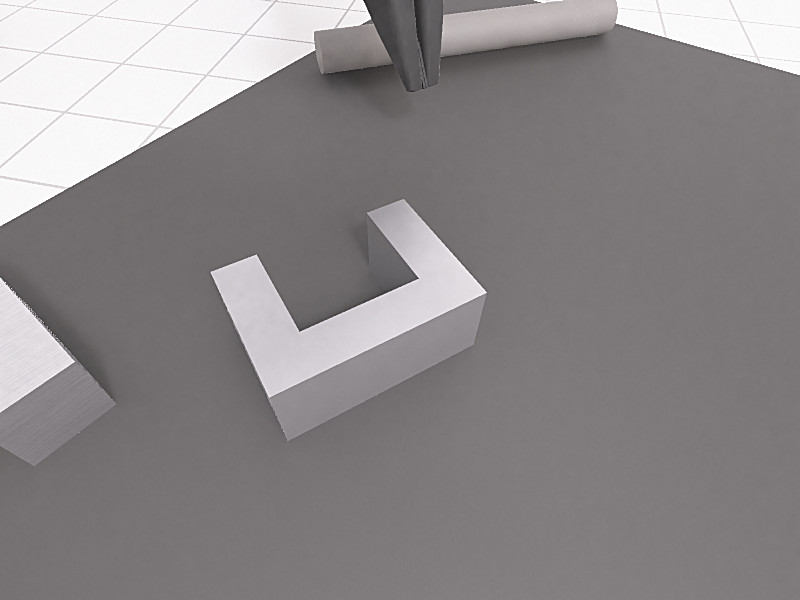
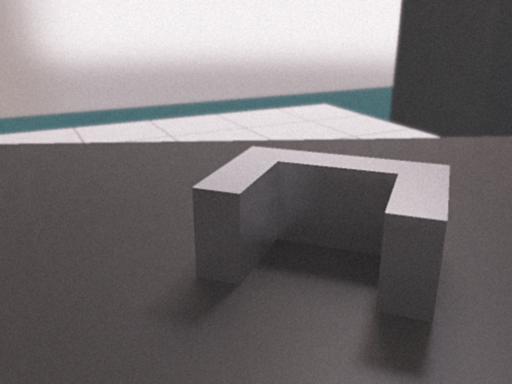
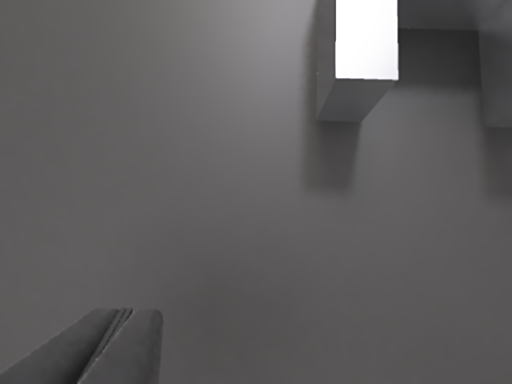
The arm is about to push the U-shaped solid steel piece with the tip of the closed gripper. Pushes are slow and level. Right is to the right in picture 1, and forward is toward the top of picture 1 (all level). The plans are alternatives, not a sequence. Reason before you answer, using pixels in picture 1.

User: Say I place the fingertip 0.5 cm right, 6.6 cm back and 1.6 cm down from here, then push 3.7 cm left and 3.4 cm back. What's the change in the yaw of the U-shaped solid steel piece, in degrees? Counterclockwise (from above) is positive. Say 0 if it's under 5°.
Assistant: Center of mass: [357, 321]
Path: [437, 212] to [339, 274]
Looking along the push, its line passes 2.0 cm right of the center of mass.
Pushing on the right turns it counterclockwise.
Answer: 29

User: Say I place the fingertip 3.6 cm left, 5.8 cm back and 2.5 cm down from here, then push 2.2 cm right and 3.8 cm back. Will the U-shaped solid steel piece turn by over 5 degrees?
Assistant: Center of mass: [357, 321]
Path: [338, 212] to [390, 280]
Looking along the push, its line passes 2.2 cm left of the center of mass.
Pushing on the left turns it clockwise.
Answer: Yes.
